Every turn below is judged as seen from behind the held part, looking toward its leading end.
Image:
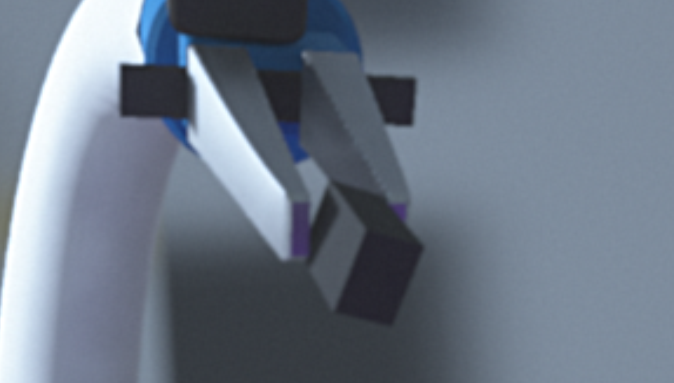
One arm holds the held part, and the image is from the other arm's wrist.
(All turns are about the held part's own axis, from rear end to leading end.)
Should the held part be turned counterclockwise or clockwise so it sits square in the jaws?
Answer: Clockwise
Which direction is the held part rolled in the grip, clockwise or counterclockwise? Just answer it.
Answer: Counterclockwise
